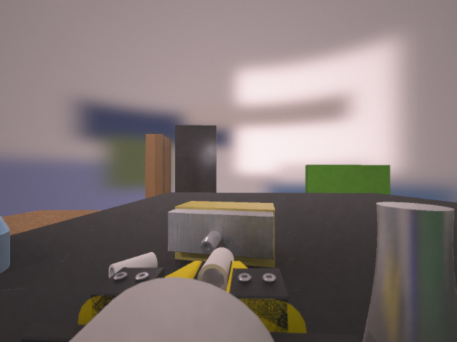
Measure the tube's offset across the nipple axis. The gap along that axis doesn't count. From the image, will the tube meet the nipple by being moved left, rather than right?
Yes
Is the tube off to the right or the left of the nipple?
It's off to the right.
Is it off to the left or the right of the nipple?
right
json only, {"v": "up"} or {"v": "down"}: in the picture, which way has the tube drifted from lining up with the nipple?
{"v": "down"}
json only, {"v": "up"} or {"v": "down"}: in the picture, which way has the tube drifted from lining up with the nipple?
{"v": "down"}
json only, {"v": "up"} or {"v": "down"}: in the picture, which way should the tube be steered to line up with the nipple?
{"v": "up"}
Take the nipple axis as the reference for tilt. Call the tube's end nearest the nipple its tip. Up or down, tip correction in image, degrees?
Up 6°
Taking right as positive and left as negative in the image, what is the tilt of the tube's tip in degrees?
-4°
